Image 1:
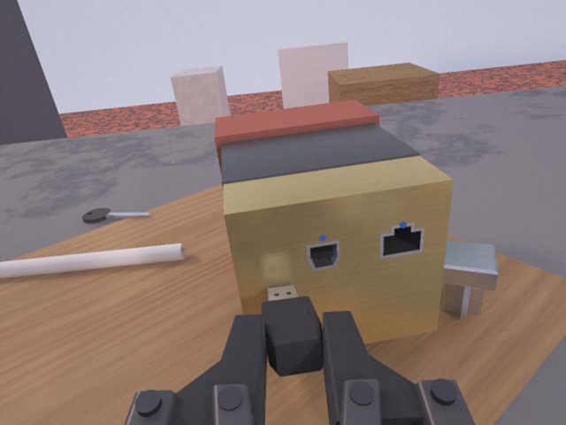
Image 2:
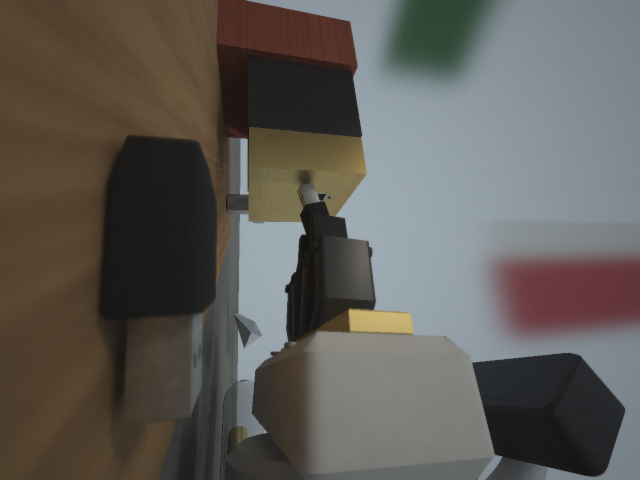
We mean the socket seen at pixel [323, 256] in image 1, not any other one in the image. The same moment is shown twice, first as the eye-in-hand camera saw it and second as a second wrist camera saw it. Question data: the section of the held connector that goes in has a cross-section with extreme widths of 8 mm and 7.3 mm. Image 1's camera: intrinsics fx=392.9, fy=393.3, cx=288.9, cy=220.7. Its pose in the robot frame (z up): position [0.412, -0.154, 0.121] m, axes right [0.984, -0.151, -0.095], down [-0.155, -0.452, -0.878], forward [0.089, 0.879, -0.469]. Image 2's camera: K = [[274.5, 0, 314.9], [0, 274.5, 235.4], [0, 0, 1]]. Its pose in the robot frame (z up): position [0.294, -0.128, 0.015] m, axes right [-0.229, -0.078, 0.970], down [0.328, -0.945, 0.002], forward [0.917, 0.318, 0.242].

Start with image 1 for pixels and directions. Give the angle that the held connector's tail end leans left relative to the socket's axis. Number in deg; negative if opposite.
-3
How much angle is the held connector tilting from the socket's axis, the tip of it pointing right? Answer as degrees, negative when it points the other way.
-3
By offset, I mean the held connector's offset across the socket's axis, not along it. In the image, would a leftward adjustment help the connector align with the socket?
No
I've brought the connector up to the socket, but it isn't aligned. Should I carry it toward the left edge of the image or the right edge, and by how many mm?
The right edge, 16.1 mm
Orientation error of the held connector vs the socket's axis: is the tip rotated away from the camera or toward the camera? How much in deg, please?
away, 14 degrees
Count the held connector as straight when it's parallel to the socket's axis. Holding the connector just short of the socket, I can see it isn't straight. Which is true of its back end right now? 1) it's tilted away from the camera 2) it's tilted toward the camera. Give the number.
2
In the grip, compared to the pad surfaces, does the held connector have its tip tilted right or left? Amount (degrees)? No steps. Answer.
left, 8 degrees
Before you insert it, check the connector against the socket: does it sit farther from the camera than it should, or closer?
Farther
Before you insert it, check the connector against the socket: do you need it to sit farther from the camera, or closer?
Closer
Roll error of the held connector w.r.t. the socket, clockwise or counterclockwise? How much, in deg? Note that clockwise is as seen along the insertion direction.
clockwise, 3 degrees
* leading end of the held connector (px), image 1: (281, 297)
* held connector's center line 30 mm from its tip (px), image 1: (297, 350)
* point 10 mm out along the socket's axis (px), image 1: (332, 275)
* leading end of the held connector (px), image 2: (304, 187)
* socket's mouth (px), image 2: (318, 197)
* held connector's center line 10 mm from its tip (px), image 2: (310, 204)
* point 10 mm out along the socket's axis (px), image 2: (319, 212)
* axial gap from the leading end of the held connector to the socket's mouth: 2.1 mm
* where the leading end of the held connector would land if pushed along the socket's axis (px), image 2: (304, 183)
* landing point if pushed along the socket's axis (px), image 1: (280, 293)
